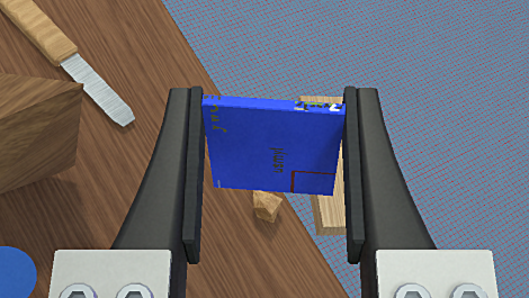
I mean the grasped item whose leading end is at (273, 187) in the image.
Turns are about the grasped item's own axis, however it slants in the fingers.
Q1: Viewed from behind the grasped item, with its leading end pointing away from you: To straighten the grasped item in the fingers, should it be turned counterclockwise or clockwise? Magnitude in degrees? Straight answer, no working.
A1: counterclockwise, 5 deg

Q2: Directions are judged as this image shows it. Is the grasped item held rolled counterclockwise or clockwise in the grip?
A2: clockwise

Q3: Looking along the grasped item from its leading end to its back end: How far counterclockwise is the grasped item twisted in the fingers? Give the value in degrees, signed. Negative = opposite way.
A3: 5
